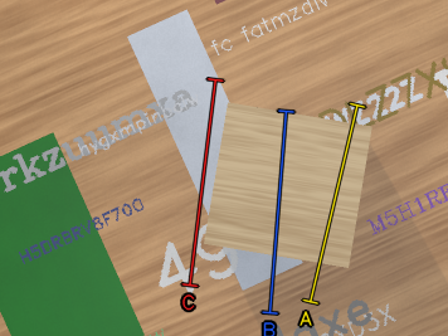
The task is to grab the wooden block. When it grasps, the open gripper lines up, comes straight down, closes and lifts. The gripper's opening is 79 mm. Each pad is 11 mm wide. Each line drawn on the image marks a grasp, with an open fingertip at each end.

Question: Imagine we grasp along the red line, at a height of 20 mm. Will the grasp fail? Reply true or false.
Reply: true
